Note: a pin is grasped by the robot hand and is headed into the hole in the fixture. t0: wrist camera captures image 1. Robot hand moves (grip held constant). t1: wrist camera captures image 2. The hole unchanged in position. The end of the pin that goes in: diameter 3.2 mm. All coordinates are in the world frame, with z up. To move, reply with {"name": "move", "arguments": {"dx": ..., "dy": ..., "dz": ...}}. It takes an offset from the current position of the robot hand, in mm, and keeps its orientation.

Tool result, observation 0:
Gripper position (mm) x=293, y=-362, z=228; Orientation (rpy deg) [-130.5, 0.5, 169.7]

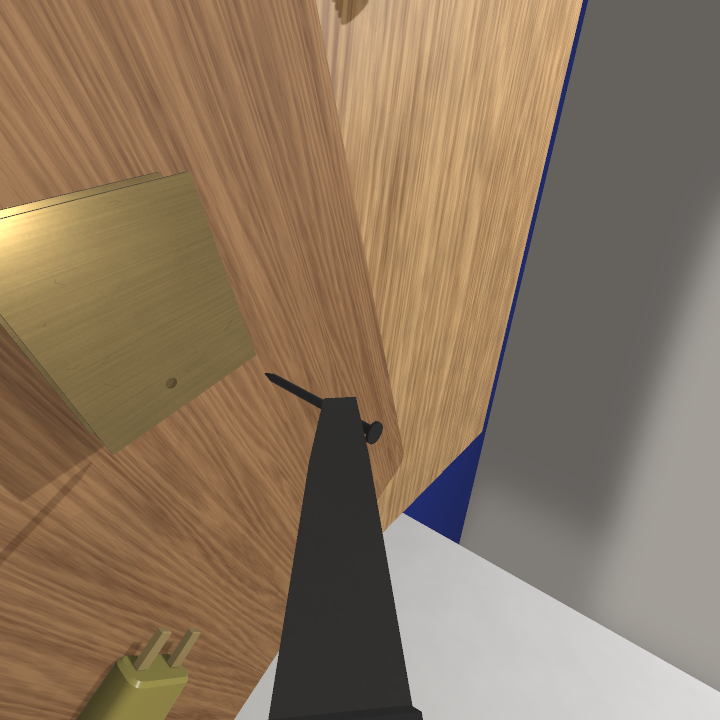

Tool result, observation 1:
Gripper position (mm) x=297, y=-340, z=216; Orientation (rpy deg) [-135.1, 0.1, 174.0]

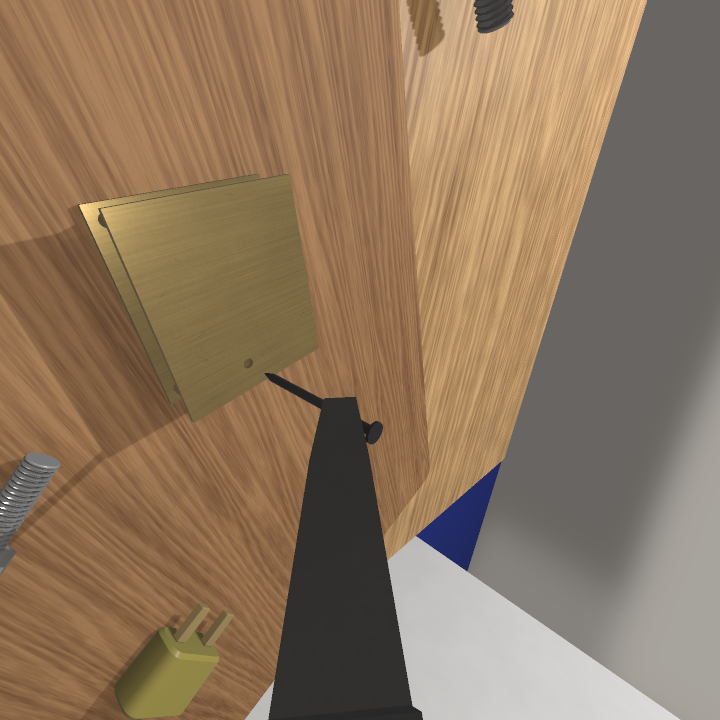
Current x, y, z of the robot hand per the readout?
x=297, y=-340, z=216
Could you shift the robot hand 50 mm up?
{"name": "move", "arguments": {"dx": 0, "dy": 0, "dz": 50}}
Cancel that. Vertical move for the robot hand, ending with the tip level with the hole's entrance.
{"name": "move", "arguments": {"dx": 0, "dy": 0, "dz": -12}}
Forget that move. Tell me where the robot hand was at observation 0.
x=293, y=-362, z=228
